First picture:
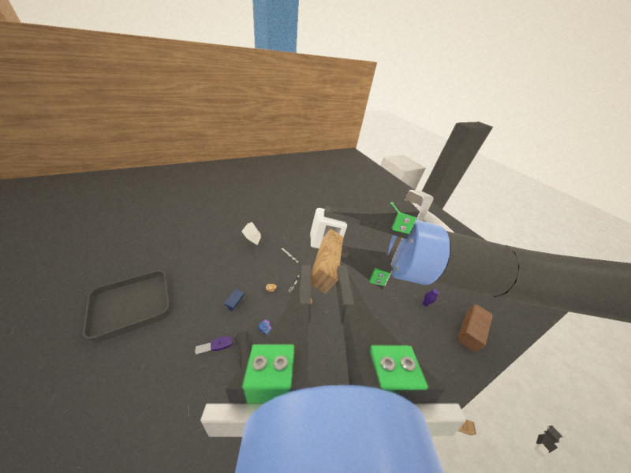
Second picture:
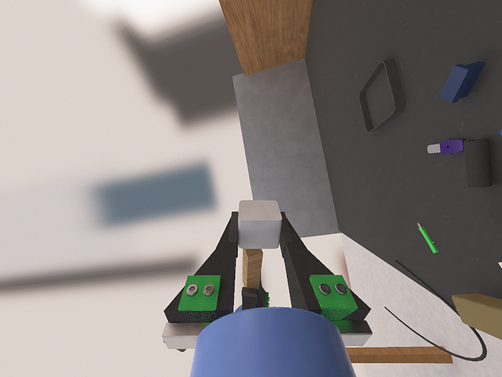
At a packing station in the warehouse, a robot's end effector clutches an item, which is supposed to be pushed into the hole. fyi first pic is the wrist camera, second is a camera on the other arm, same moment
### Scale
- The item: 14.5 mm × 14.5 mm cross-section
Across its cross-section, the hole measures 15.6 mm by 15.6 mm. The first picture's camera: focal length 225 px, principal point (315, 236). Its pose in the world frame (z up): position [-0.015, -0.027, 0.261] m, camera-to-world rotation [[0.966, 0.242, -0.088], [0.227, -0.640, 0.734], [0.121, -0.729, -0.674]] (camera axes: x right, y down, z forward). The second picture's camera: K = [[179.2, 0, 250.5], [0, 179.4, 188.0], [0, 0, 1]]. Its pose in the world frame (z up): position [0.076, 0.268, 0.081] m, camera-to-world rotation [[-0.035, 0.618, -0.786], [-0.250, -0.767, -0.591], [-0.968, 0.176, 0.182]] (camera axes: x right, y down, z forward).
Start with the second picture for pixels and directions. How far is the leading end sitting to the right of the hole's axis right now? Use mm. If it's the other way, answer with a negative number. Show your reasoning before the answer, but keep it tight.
Leading end at (252, 248), hole at (253, 239)
Gap along the axis ≈ 10.1 mm
Pushed straight in, it lands at (253, 239)
Its miss has a component of 0.1 px to the left
Scale that way ≈ 1.14 px/mm
Offset = 0.1 / 1.14 = 0.1 mm
So: -0.1

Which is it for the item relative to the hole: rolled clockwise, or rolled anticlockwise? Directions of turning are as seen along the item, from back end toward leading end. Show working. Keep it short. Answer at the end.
Across its leading end, its midline runs from (245, 250) to (260, 246)
Matched to the hole, that would run from (244, 248) to (260, 248)
So it's rolled about 19° clockwise
So: clockwise

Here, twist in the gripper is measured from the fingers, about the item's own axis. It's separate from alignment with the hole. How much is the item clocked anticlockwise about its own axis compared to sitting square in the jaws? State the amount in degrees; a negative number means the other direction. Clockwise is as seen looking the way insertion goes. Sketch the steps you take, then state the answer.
Across its leading end, its midline runs from (245, 250) to (260, 246)
Square in the fingers, that would run from (244, 246) to (260, 249)
So it's rolled about 30° clockwise
So: -30

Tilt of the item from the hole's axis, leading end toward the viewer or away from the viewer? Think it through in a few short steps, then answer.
Leading end at (252, 248)
50 mm back along its center line: (251, 276)
If it were straight, that would be at (251, 285)
The difference has a component of 8.4 px away from the viewer
At about 0.86 px/mm, that's 8.4 / 0.86 = 9.8 mm
Its back end leans asin(9.8 / 50) = 11° that way, so its leading end points toward the viewer
So: toward
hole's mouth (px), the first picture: (331, 233)
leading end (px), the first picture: (332, 238)
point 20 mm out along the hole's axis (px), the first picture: (333, 243)
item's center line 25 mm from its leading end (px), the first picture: (329, 250)
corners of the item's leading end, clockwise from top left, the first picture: (330, 228), (343, 236), (334, 247), (322, 239)
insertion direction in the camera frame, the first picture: [-0.03, -0.47, 0.88]
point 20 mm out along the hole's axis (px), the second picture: (252, 256)
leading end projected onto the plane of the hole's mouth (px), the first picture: (331, 233)

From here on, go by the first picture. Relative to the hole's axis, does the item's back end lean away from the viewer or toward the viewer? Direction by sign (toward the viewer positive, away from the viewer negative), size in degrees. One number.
5
